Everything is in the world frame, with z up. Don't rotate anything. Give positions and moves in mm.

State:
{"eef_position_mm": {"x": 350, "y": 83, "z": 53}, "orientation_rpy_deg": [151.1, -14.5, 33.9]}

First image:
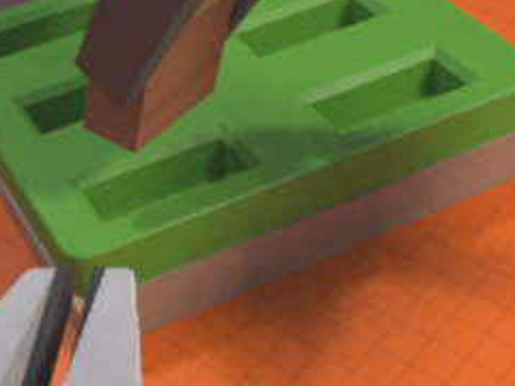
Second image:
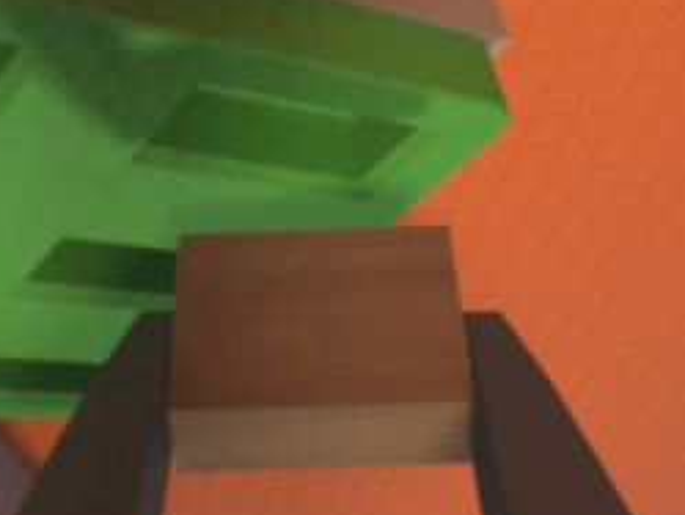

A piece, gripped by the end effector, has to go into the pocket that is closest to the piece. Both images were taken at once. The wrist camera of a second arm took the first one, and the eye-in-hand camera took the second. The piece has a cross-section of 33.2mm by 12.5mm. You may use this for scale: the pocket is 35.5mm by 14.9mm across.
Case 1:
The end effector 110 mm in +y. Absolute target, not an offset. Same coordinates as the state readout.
{"x": 350, "y": 193, "z": 53}
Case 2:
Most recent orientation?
[151.1, -14.5, 33.9]
